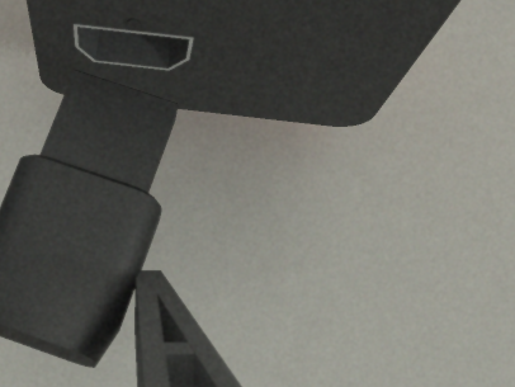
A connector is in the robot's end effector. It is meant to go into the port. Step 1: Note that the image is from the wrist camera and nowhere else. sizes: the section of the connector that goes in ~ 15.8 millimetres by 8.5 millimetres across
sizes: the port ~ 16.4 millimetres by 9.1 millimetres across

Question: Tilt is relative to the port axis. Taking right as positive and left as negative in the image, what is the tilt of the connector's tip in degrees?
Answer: 13°
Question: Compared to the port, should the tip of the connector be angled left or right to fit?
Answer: Left.
